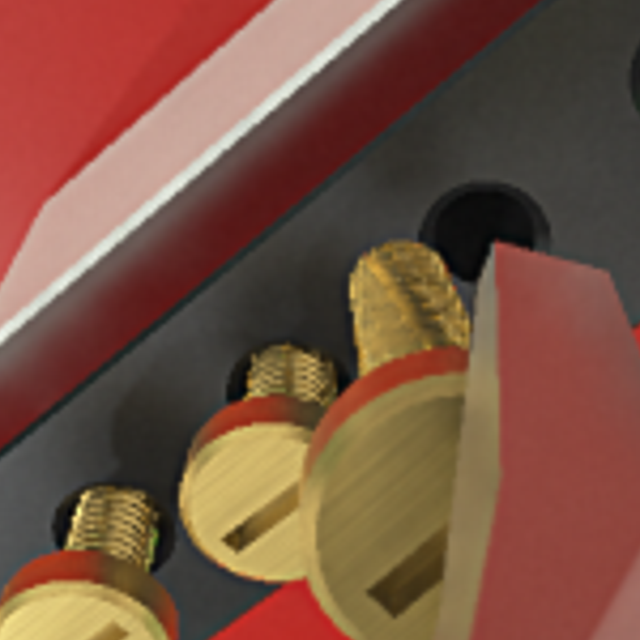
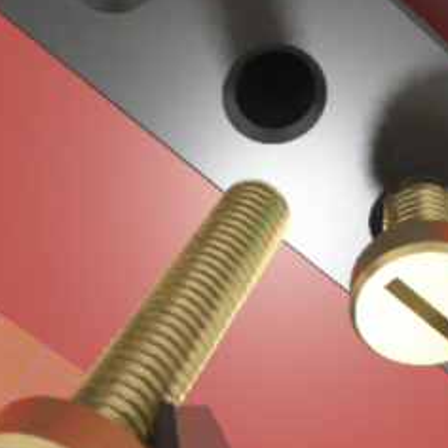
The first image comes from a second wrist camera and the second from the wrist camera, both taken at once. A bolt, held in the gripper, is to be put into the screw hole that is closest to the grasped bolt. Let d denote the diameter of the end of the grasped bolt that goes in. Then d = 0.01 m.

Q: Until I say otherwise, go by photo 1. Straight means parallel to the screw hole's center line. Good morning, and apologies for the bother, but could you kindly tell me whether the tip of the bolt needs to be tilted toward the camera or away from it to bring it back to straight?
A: Toward
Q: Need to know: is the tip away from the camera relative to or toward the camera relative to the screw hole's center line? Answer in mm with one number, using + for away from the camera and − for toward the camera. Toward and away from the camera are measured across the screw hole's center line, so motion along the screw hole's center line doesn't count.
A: -3
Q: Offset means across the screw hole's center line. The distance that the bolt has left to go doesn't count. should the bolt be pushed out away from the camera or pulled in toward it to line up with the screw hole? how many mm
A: pushed out away from the camera, 3 mm
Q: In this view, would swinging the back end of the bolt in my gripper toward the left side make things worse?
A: No
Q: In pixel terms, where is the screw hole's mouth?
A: (484, 243)
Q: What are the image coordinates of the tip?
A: (401, 288)
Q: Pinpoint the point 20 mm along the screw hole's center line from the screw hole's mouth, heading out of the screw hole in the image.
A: (494, 329)
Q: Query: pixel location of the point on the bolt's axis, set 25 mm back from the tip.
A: (419, 359)
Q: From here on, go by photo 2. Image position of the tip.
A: (255, 212)
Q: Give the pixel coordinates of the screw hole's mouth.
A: (273, 95)
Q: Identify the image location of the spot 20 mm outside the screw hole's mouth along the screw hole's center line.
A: (261, 162)
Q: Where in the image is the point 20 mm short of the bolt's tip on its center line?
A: (203, 288)
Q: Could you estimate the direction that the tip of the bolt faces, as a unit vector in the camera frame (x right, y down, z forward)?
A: [0.43, -0.60, 0.67]
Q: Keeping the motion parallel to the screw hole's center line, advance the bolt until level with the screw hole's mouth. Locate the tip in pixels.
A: (265, 157)
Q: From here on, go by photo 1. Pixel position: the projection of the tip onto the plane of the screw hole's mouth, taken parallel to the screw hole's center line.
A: (401, 223)
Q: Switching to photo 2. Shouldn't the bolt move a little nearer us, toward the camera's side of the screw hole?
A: Yes
